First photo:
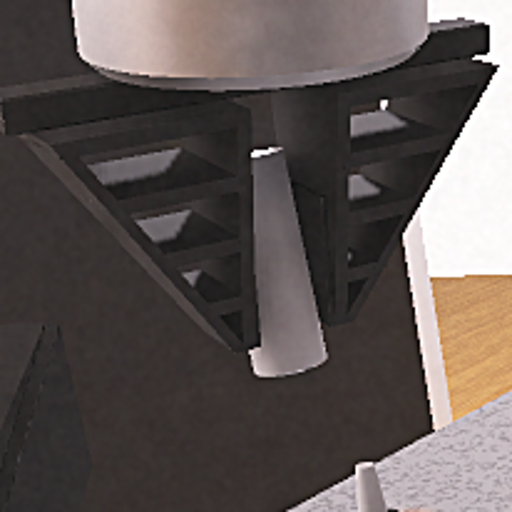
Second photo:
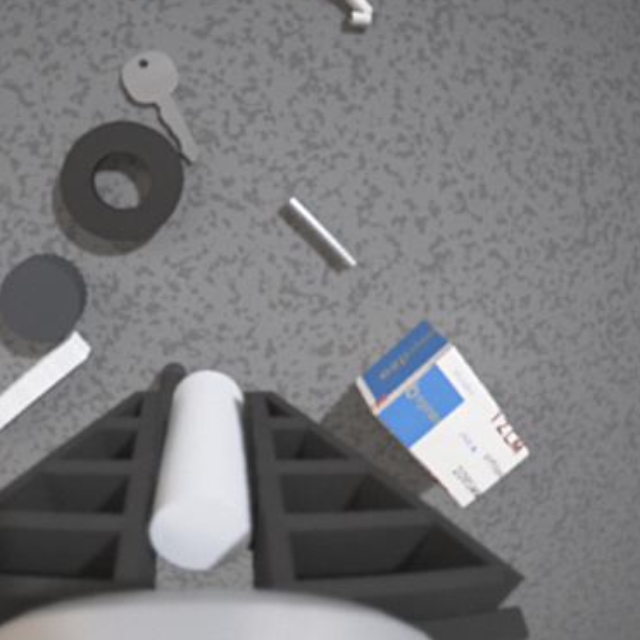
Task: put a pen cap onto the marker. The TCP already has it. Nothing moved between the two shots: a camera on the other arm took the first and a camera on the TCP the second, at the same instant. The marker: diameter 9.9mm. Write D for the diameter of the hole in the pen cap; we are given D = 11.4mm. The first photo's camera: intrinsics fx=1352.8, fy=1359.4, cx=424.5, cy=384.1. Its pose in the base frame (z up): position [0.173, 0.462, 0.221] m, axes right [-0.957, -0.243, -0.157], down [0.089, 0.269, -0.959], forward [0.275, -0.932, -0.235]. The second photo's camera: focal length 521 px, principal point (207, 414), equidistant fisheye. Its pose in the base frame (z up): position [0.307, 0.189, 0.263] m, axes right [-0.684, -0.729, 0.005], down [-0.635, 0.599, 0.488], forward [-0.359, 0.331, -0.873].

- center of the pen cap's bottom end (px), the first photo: (291, 365)
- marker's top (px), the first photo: (364, 465)
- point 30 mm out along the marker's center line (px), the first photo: (331, 277)
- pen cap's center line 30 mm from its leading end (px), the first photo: (257, 213)
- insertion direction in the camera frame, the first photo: [0.16, 0.96, 0.24]
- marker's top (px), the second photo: (153, 559)
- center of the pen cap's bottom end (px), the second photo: (207, 401)
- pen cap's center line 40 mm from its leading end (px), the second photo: (200, 531)
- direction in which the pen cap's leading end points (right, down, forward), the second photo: [0.03, -0.49, 0.87]
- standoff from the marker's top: 6 mm
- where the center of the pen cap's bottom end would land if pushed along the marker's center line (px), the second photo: (207, 388)
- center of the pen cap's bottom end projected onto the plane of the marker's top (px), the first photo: (296, 397)

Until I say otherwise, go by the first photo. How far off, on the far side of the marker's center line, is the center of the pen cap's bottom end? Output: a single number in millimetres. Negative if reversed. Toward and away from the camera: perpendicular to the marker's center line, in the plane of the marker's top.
54

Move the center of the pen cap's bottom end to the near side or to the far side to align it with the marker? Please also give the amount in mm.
near side, 54 mm

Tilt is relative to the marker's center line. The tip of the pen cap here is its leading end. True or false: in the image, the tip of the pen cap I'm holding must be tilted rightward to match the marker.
False

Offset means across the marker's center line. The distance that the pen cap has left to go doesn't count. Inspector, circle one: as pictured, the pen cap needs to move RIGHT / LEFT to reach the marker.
Right

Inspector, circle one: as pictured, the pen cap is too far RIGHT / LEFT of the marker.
Left
